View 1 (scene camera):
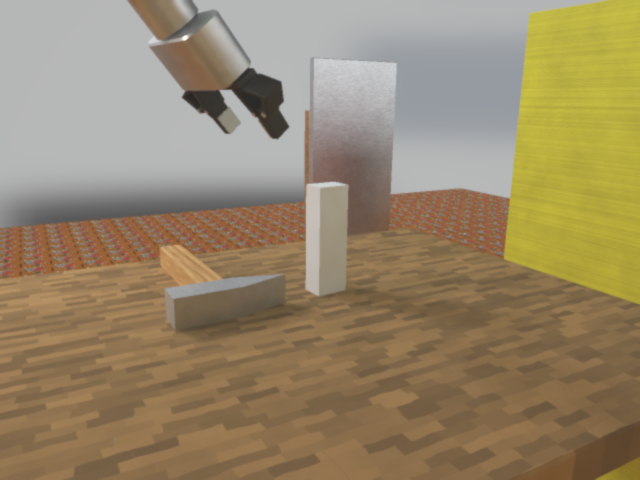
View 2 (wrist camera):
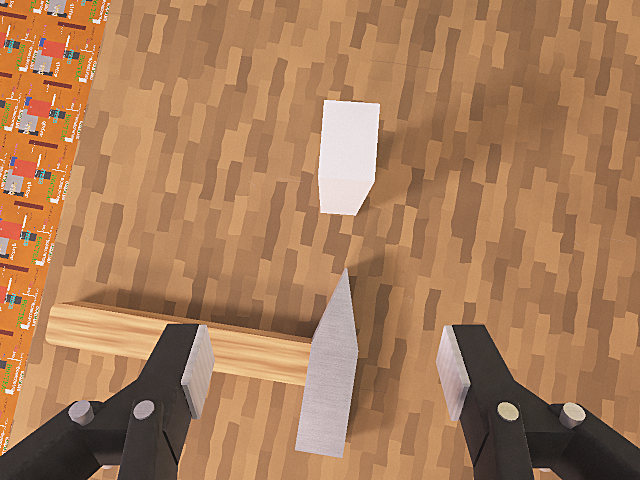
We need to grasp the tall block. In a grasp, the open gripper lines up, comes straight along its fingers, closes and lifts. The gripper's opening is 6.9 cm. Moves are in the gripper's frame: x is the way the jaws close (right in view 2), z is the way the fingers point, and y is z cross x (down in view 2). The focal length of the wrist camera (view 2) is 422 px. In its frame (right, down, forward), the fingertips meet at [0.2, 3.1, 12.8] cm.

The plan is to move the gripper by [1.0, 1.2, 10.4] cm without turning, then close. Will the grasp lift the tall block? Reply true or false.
false

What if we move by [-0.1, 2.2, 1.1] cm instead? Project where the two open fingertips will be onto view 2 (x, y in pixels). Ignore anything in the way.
[226, 357] and [421, 358]

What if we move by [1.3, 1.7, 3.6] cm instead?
[270, 301] and [444, 301]

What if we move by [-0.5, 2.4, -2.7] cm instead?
[185, 474] and [427, 476]

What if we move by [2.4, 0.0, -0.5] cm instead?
[288, 354] and [524, 355]

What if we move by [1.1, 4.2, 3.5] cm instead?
[271, 343] and [432, 344]

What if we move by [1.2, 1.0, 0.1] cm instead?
[254, 362] and [471, 363]

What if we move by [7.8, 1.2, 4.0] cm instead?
[434, 283] and [610, 283]
